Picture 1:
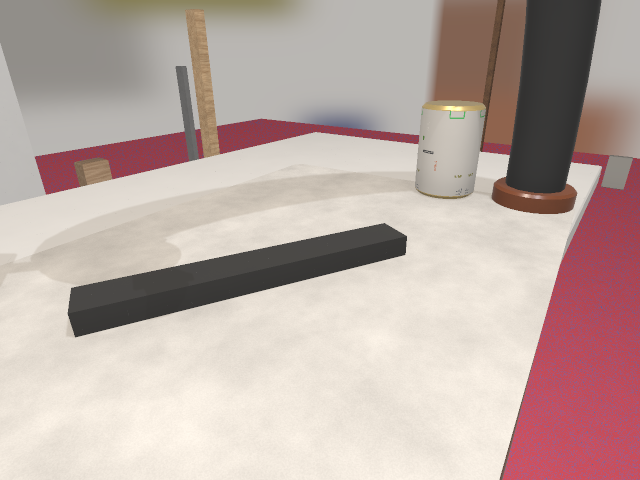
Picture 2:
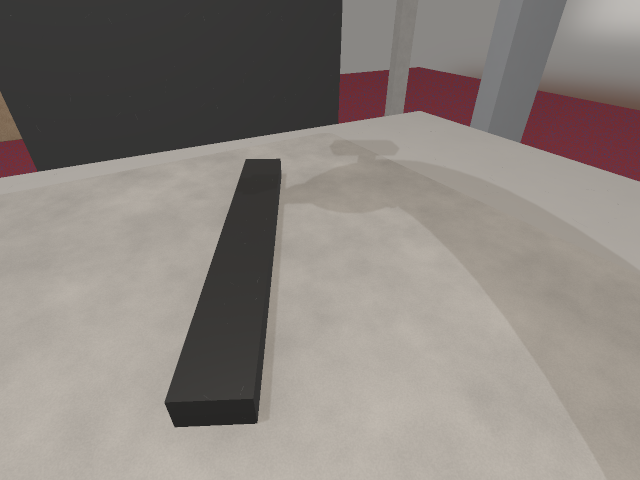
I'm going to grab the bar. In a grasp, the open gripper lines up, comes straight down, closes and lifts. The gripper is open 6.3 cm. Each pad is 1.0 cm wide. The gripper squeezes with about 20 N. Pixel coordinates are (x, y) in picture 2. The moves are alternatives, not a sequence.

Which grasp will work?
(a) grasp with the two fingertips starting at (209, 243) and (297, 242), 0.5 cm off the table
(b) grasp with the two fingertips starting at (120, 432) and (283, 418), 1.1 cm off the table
(a)

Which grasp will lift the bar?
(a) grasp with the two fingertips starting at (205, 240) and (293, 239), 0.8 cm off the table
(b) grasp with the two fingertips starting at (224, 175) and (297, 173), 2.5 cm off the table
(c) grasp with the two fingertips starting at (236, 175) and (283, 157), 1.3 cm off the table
(a)

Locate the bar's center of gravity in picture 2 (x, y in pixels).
(249, 238)

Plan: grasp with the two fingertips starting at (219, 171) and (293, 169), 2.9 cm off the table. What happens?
The fingers miss it, and close on air.

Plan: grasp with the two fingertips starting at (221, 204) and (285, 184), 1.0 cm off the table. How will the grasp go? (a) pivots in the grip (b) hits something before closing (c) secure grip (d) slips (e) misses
a
